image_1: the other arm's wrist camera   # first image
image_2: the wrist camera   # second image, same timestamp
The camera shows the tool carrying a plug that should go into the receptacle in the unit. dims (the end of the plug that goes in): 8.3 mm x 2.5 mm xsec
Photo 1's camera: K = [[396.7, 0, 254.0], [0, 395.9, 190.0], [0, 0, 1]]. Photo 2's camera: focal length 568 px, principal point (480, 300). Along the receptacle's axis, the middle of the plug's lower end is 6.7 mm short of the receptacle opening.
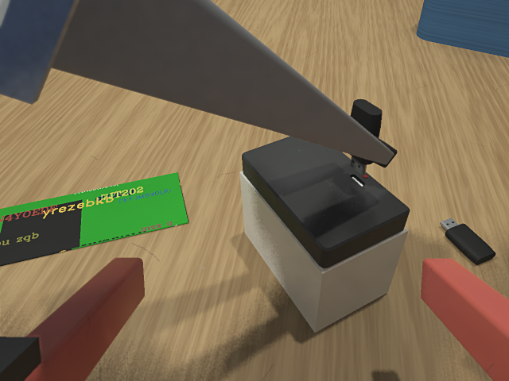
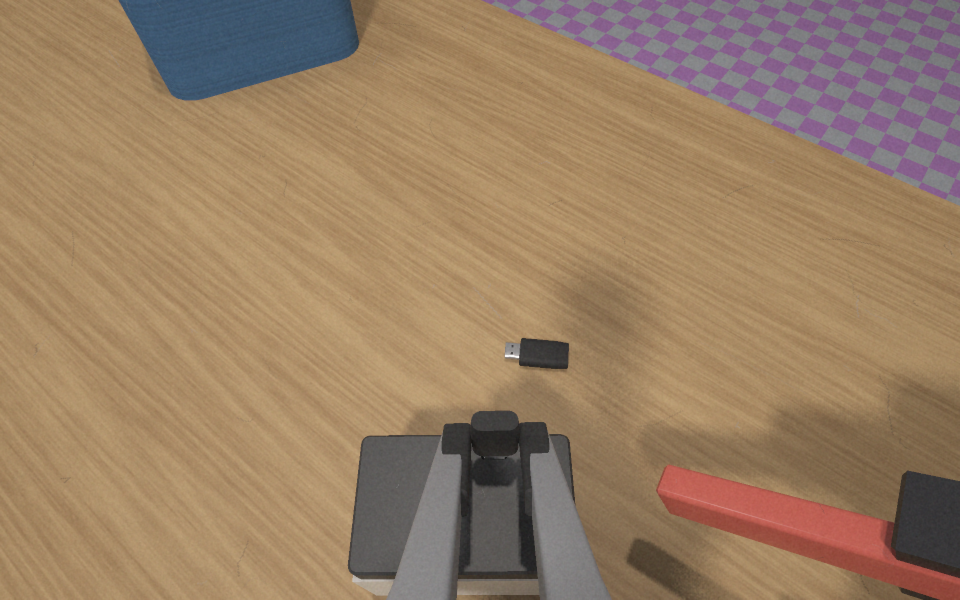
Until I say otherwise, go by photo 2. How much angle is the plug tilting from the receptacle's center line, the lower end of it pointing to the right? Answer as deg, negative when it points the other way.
1
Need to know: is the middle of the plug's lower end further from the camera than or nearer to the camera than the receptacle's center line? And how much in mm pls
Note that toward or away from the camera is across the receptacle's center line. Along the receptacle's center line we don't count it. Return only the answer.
1.4 mm nearer
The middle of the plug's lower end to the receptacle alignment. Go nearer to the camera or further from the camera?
Further
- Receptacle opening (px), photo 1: (357, 180)
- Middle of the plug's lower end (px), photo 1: (357, 169)
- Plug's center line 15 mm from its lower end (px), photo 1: (362, 139)
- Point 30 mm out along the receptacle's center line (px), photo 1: (368, 119)
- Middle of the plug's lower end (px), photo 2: (495, 453)
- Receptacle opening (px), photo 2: (494, 455)
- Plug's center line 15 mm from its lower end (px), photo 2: (495, 437)
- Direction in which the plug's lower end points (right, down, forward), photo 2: [0.03, 0.53, 0.85]
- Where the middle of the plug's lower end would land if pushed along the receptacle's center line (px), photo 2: (495, 460)
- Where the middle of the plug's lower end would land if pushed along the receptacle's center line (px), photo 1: (355, 181)
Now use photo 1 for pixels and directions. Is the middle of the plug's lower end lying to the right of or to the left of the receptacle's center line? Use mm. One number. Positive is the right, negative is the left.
-0.8
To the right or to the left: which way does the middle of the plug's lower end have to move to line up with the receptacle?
Right
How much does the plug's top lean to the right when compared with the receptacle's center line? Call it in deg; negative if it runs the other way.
-1
